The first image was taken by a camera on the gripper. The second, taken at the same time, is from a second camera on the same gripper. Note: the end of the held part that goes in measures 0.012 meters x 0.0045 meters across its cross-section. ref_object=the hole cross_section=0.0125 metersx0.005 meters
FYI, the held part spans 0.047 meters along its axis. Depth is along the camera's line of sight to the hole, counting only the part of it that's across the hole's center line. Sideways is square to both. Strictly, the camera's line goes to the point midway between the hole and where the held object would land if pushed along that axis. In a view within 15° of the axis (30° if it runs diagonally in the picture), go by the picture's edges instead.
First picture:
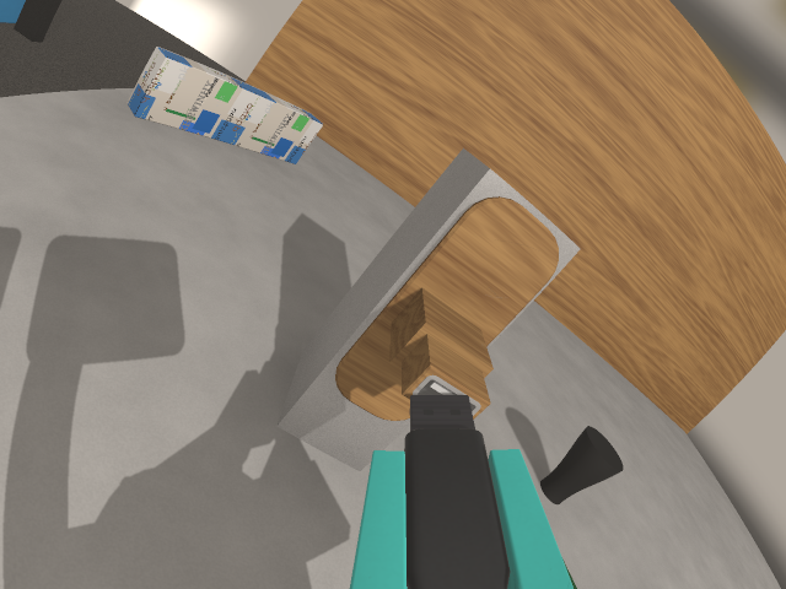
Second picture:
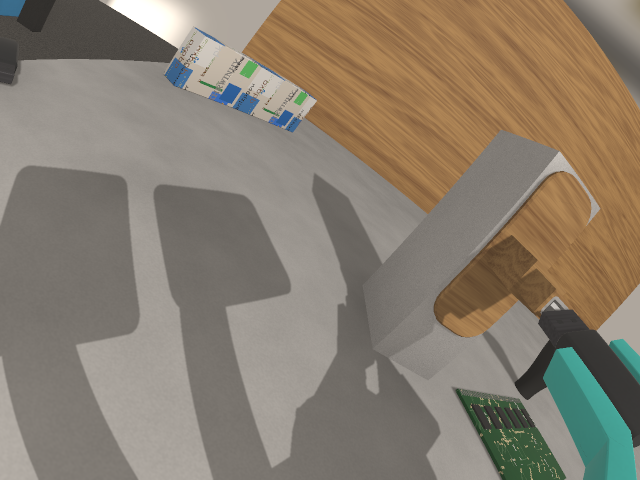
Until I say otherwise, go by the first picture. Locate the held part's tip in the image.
(439, 403)

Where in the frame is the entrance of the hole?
(447, 400)

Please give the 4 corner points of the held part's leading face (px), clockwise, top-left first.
(410, 394), (468, 394), (466, 411), (409, 411)

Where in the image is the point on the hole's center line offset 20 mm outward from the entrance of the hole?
(456, 470)

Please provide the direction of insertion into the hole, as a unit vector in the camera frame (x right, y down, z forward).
[0.02, -0.42, 0.91]

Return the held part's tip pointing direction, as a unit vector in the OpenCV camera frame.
[0.02, -0.42, 0.91]

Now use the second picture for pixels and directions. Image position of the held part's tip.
(555, 316)

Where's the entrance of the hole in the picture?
(558, 314)

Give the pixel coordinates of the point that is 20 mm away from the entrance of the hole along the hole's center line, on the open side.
(591, 357)

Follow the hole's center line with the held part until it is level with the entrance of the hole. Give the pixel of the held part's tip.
(553, 314)

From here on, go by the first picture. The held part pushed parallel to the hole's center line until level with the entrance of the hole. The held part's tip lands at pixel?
(438, 399)

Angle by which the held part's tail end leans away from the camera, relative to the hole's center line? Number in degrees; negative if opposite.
0

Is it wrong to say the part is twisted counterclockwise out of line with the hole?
No

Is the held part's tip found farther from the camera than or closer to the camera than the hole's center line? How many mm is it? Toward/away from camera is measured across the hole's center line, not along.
Closer, 0.6 mm

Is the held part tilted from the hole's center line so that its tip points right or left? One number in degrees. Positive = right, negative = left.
0
